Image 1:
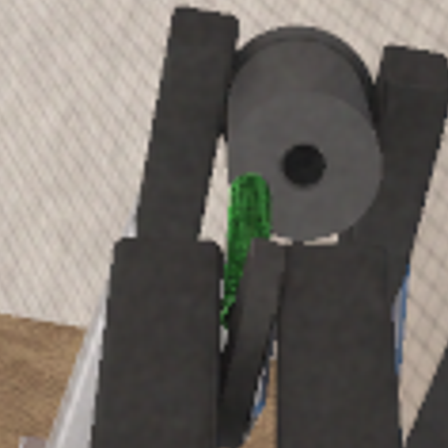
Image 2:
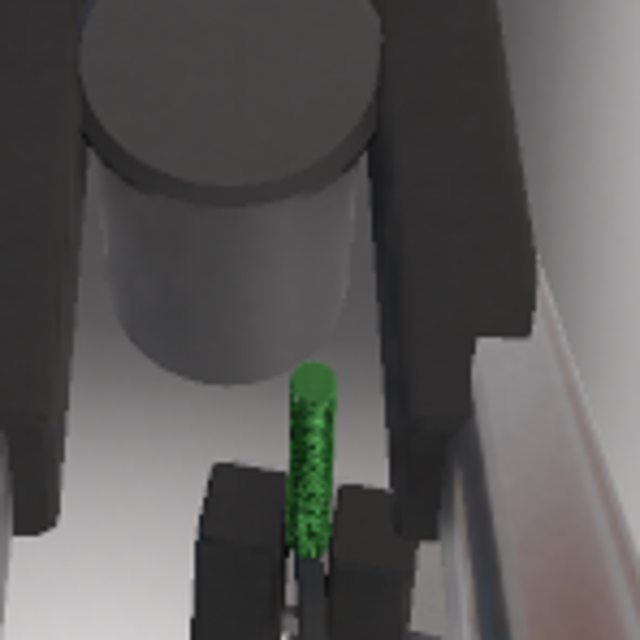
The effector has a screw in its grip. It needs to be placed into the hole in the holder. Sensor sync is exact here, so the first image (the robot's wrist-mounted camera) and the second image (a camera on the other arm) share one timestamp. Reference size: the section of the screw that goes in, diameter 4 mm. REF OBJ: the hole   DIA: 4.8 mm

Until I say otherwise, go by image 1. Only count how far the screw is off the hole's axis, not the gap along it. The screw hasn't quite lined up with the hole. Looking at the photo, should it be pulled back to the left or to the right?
It should be pulled back to the right.
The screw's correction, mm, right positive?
5.8 mm
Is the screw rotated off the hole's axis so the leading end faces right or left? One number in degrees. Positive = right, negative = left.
0.9
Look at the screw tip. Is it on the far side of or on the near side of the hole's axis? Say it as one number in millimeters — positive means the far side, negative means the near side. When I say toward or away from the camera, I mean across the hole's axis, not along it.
-6.0
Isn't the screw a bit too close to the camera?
Yes
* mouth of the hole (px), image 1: [304, 166]
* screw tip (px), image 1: [250, 191]
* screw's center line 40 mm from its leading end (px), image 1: [245, 348]
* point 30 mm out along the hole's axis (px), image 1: [316, 259]
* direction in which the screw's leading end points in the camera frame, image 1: [0.04, -0.20, 0.98]
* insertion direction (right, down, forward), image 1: [0.03, -0.21, 0.98]
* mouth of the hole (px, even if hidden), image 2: [227, 271]
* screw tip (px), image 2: [313, 382]
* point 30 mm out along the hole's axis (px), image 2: [226, 450]
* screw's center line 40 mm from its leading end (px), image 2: [308, 564]
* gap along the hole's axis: 26.4 mm
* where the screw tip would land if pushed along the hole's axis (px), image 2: [325, 219]
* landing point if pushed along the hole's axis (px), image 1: [247, 118]
